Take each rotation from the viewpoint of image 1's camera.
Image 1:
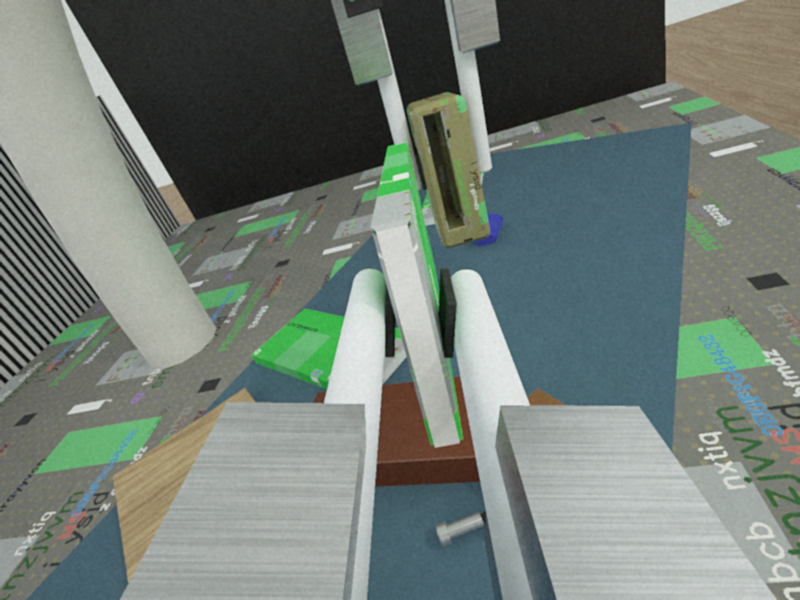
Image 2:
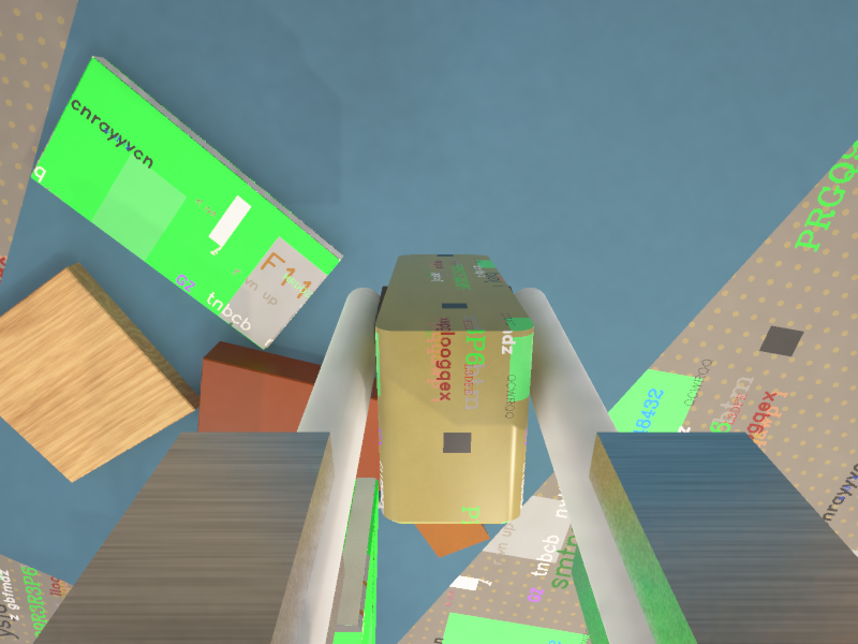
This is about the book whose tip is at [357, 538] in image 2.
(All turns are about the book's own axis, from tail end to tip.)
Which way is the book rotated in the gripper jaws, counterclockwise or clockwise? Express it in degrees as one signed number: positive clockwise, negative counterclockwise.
-14

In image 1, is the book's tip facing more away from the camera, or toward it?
away
